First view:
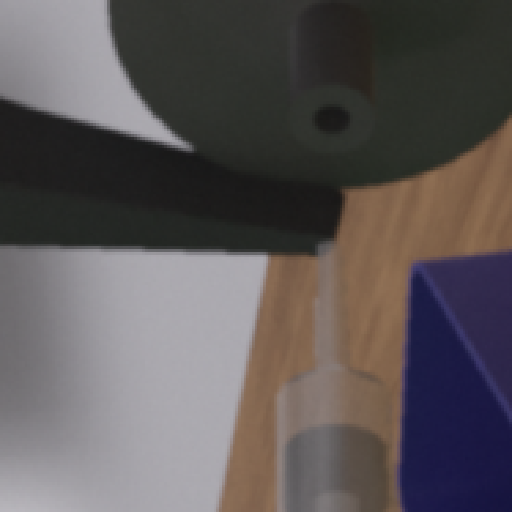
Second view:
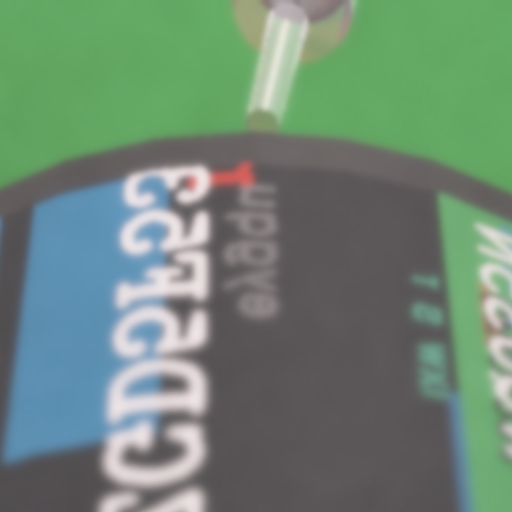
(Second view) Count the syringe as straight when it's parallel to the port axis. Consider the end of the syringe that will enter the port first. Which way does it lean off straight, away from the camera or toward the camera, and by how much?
Toward the camera, 2.5°

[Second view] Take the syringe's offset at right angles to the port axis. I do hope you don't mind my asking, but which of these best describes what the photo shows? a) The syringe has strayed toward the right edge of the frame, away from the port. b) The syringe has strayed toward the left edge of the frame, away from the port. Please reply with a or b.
a

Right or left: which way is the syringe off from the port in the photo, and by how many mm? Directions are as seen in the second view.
Right, 1.2 mm

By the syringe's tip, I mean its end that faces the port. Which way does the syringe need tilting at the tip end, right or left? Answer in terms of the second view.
Right
